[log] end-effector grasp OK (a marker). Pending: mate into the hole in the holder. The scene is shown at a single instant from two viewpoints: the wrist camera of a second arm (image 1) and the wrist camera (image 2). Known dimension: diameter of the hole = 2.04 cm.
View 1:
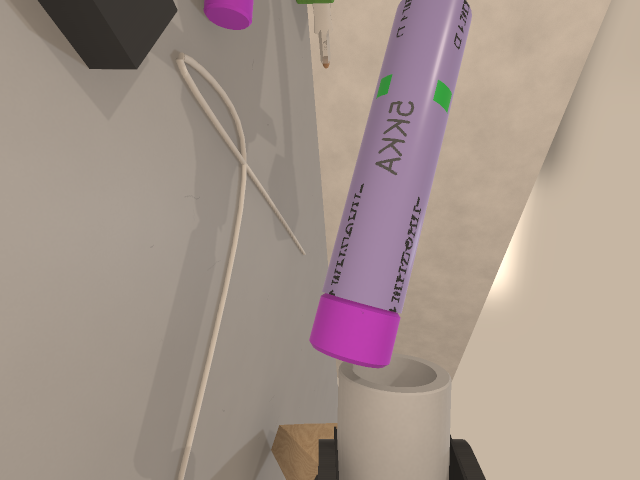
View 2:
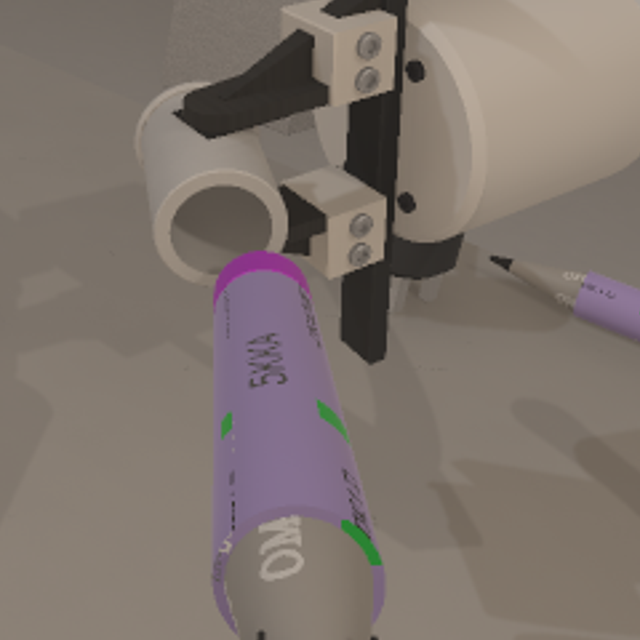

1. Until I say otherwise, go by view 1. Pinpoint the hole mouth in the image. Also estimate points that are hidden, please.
(393, 369)
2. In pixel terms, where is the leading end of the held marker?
(347, 355)
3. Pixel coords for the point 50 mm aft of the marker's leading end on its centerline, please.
(399, 149)
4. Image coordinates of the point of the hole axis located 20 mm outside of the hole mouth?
(395, 288)
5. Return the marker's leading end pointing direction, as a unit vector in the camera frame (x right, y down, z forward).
[-0.26, 0.96, -0.11]
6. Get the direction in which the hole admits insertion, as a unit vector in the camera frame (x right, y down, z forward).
[-0.02, 1.00, 0.01]
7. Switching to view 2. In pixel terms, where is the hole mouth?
(221, 230)
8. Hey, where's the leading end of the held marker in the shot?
(261, 294)
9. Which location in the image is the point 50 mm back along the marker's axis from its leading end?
(277, 420)
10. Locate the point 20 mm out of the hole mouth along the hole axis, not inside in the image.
(236, 288)
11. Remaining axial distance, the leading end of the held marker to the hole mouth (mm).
5.7 mm
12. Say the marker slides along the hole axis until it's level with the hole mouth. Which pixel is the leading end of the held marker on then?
(256, 278)
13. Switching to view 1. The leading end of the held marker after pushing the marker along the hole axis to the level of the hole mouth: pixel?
(347, 379)
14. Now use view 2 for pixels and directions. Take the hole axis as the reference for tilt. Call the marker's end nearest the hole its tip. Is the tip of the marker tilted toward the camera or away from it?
away
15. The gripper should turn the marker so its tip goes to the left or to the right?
So the tip goes to the left.
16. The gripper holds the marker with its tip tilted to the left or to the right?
The tip is tilted to the right.
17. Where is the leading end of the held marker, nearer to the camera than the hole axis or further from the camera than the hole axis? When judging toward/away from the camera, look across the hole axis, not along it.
Further
